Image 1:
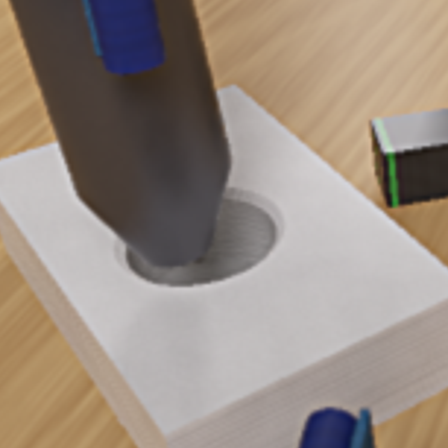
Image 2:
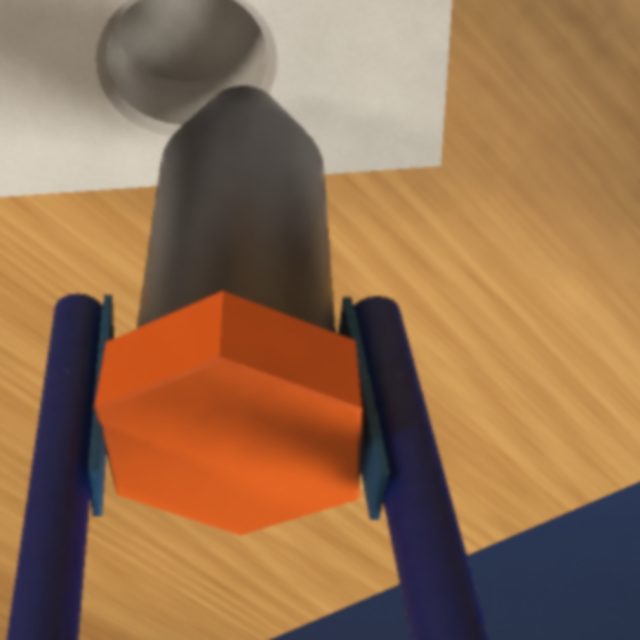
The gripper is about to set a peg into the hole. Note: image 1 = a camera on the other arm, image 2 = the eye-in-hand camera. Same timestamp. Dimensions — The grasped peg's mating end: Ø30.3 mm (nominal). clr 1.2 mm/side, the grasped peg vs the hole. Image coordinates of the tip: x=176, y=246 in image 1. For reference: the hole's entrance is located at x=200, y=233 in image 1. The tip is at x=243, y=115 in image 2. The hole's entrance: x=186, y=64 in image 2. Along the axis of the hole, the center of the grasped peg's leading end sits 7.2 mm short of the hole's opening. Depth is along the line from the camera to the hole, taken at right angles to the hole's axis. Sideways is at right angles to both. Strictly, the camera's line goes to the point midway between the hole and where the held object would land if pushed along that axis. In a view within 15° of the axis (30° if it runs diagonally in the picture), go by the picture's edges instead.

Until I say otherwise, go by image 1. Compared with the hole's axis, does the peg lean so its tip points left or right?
right
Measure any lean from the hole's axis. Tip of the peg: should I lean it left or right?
Left.
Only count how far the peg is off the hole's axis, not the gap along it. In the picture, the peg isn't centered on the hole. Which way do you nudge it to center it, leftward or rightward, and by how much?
Rightward, 5 mm
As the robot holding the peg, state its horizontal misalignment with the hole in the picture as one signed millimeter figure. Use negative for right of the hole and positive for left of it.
+5 mm
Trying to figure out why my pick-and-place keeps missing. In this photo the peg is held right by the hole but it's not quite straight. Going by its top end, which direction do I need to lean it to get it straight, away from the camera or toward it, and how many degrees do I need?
Toward the camera, 3°
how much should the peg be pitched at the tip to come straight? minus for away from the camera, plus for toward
-3°
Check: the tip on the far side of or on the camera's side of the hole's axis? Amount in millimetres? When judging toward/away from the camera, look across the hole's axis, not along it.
13 mm to the camera's side
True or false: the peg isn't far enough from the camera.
True
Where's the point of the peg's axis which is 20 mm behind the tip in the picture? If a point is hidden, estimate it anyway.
x=152, y=164
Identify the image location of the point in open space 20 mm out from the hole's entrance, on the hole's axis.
x=184, y=158
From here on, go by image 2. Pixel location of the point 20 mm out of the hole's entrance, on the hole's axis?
x=185, y=119
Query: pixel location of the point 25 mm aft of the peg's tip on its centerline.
x=240, y=196
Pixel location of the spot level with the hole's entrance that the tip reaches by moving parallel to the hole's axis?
x=242, y=96
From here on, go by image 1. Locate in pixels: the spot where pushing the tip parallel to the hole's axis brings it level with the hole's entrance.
x=183, y=273
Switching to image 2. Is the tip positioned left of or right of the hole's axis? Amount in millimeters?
11 mm right
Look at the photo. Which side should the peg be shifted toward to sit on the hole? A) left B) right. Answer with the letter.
A
